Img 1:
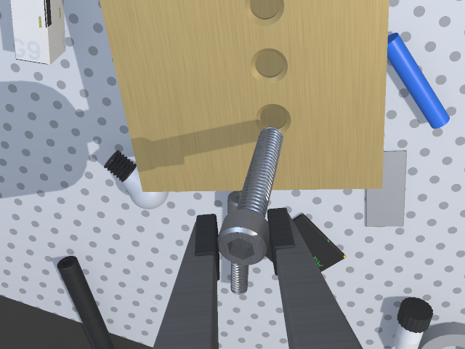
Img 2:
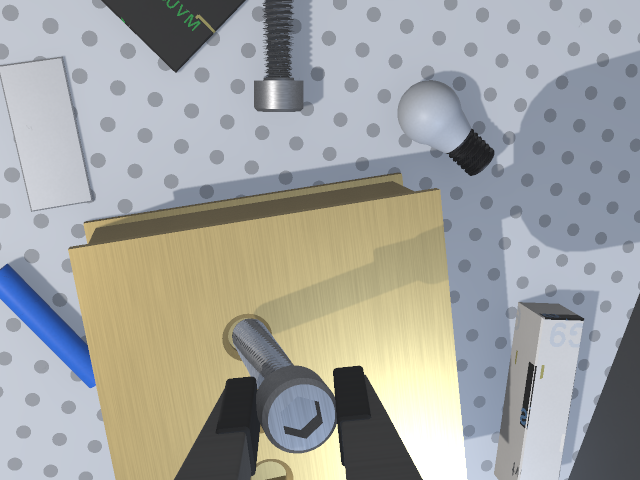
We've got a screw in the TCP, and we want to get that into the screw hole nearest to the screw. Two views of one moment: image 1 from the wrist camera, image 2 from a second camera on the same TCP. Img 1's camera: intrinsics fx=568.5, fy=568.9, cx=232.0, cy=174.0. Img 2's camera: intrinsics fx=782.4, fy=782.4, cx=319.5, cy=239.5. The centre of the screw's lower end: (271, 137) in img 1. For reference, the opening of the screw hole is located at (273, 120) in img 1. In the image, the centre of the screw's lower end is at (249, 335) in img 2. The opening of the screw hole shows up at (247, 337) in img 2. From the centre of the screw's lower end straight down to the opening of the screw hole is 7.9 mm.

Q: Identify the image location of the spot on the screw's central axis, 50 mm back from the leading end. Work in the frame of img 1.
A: (249, 218)
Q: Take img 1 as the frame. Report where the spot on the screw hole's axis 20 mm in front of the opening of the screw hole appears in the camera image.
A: (269, 144)
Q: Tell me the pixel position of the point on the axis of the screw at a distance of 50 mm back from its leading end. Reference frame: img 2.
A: (286, 393)
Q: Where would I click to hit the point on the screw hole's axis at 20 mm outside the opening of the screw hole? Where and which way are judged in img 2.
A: (254, 362)
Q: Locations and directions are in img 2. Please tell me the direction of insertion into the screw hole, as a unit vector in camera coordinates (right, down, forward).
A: [-0.18, -0.20, 0.96]
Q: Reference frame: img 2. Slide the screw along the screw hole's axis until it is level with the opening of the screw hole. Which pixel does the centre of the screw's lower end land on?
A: (246, 326)
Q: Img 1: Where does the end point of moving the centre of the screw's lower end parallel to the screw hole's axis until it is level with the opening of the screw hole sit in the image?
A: (272, 127)
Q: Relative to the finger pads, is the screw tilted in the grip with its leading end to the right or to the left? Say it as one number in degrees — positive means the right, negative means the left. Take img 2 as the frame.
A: -14
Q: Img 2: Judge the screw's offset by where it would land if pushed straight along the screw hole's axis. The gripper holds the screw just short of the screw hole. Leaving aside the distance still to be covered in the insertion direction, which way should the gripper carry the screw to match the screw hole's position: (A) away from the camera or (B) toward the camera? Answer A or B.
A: A
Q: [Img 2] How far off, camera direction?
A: 3.3 mm too close to the camera.
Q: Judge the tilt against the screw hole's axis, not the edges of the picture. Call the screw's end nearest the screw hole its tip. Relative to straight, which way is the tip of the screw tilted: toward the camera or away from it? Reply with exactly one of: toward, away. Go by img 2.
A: away
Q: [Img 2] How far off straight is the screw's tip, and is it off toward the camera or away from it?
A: 3°, away from the camera
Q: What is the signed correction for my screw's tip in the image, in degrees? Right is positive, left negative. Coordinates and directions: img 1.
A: -3°
